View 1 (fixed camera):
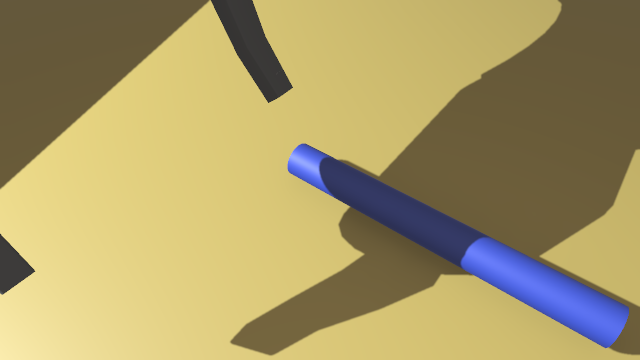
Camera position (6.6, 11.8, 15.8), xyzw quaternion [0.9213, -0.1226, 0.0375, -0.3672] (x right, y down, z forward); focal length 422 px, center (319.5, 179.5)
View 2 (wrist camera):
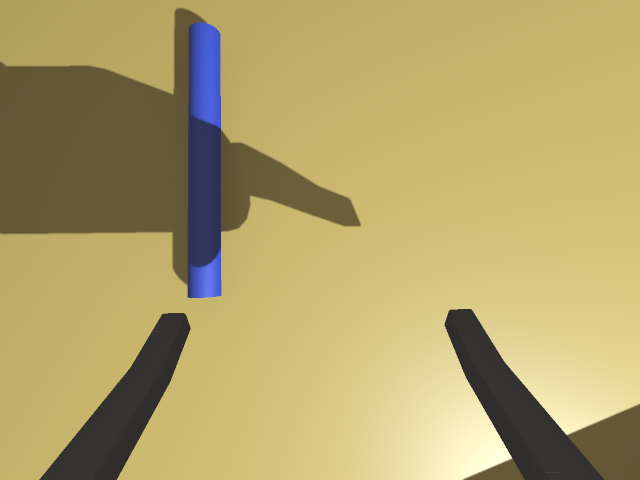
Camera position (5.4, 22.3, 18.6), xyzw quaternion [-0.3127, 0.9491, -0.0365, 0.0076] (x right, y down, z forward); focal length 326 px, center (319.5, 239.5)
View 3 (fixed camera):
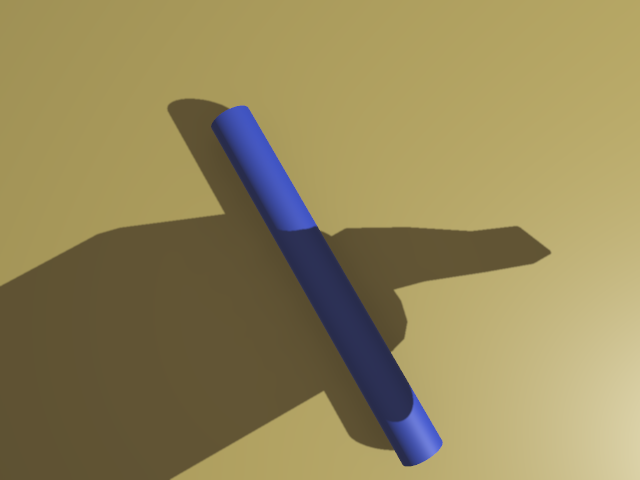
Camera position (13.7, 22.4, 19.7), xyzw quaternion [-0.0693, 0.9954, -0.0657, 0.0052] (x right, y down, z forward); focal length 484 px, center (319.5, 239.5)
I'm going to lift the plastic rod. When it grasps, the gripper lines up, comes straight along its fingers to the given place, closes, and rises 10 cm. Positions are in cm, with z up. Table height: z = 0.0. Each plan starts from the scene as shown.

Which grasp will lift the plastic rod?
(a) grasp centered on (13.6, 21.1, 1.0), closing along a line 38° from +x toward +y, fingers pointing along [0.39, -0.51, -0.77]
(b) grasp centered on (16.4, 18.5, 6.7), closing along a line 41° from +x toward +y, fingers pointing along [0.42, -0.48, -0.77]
(a)

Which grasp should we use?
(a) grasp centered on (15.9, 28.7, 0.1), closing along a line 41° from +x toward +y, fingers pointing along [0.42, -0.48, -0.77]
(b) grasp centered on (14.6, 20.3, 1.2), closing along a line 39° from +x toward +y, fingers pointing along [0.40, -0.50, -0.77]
(b)

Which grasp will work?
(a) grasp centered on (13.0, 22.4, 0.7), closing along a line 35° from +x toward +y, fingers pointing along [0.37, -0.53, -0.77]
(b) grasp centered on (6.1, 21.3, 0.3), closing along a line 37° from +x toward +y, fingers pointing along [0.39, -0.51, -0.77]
(a)

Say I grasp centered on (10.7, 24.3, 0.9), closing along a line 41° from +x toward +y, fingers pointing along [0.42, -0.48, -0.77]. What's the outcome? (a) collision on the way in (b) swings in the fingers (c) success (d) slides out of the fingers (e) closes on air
c

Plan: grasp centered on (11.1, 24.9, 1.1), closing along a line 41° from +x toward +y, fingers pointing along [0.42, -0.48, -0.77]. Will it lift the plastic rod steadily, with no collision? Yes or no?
Yes

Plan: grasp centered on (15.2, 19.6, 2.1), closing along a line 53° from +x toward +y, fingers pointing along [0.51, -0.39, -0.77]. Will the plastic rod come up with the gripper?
No

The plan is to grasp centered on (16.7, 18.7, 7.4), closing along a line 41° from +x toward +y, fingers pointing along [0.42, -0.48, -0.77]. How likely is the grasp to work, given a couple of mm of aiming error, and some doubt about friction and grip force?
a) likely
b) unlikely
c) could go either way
b

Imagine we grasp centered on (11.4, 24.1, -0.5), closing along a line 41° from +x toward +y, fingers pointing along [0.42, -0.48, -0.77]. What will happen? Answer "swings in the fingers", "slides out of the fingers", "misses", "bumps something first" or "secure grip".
bumps something first
